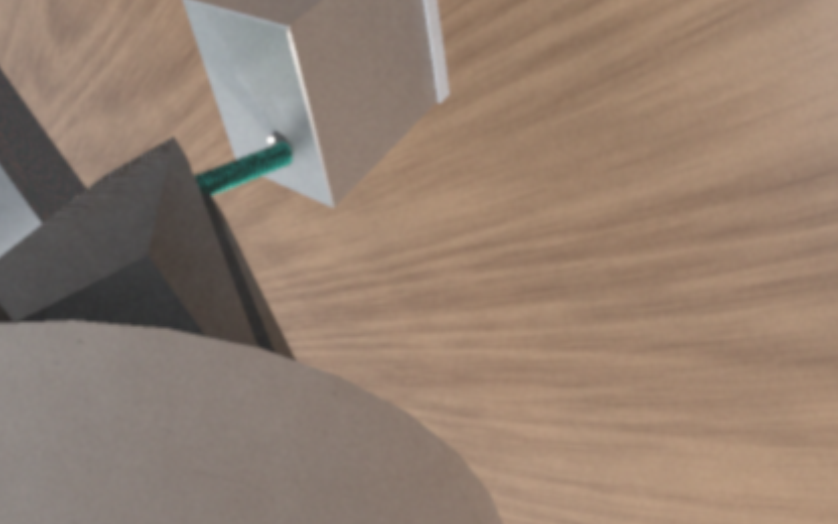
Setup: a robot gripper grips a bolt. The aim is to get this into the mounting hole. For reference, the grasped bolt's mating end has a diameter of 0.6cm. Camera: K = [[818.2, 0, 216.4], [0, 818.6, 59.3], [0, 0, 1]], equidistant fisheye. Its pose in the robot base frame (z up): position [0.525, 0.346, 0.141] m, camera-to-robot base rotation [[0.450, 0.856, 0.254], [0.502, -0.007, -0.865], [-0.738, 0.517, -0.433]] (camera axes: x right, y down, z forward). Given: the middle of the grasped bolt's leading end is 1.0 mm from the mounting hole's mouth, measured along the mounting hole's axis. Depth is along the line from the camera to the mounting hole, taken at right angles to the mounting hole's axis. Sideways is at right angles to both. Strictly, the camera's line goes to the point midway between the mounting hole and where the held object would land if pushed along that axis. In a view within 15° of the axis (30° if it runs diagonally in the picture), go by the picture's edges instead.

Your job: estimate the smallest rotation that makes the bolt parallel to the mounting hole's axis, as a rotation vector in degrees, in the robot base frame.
[-2, 19, -1]
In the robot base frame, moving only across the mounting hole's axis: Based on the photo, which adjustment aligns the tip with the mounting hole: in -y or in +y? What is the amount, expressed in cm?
0.2 cm -y
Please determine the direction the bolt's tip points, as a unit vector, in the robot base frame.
[0.29, -0.04, -0.95]
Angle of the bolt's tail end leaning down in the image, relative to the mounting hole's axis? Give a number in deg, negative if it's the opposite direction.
-17
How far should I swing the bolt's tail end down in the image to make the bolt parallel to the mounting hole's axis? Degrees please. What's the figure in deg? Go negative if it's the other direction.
17
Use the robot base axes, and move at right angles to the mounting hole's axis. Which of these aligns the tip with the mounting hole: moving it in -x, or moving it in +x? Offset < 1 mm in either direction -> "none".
-x
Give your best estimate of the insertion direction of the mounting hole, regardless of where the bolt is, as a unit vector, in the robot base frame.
[-0.03, -0.07, -1.00]
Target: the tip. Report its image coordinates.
[285, 153]
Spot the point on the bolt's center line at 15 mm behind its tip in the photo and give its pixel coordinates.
[234, 173]
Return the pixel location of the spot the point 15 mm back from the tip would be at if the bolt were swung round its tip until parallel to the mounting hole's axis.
[242, 192]
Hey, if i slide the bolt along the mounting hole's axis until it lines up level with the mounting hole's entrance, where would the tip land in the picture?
[288, 150]
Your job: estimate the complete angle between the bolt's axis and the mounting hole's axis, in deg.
19
